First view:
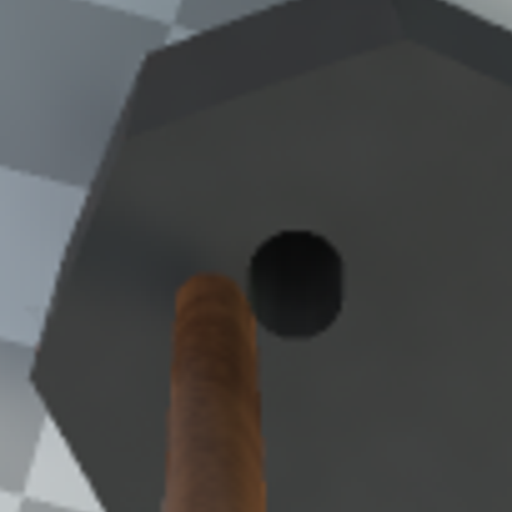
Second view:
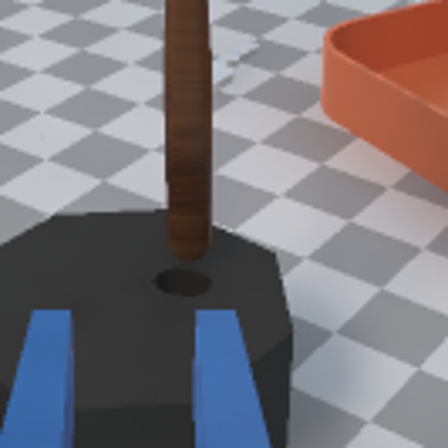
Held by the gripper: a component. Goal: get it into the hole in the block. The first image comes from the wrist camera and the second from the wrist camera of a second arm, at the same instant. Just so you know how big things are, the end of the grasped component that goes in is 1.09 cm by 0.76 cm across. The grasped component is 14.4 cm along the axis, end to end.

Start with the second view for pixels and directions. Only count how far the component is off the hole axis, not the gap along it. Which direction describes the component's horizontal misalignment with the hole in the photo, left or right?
Right

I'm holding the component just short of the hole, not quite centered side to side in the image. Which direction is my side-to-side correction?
Leftward.

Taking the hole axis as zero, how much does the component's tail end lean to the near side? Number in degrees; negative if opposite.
1

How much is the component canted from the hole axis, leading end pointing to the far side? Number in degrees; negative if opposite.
1

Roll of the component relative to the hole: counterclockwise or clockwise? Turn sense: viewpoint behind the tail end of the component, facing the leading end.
Counterclockwise

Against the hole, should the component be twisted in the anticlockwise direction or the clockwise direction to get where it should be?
clockwise

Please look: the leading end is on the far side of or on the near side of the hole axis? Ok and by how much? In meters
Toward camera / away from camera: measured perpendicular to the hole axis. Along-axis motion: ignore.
0.009 m to the far side

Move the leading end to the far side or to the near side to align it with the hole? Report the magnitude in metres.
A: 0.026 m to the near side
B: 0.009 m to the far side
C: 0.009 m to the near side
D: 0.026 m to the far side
C
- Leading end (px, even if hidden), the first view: (215, 300)
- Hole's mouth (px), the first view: (296, 285)
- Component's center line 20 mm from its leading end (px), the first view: (215, 380)
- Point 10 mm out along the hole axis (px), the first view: (298, 323)
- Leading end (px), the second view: (189, 255)
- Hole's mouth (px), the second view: (183, 282)
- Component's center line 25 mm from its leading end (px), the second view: (188, 166)
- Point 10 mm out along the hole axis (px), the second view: (182, 246)
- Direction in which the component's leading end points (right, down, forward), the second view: [0.04, 0.76, 0.64]
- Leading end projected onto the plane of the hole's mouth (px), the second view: (189, 260)
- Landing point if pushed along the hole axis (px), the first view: (216, 294)

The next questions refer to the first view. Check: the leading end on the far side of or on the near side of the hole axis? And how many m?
0.001 m to the far side
